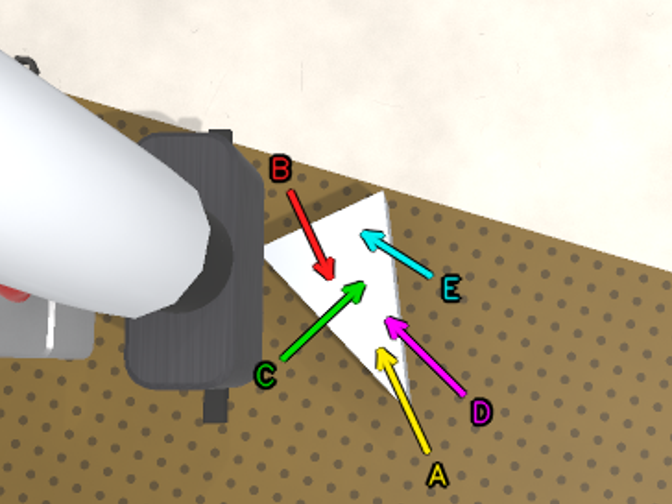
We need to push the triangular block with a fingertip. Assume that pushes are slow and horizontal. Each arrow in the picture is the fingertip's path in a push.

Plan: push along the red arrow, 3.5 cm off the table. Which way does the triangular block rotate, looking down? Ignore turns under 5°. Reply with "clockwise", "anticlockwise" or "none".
anticlockwise
